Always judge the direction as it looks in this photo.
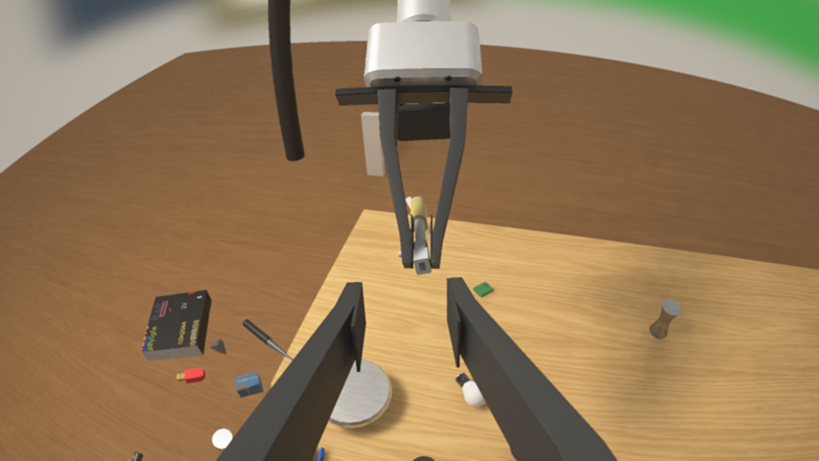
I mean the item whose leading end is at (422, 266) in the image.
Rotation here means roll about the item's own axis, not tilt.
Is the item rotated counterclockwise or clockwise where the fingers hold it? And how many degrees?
8° counterclockwise
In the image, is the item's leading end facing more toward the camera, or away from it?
toward
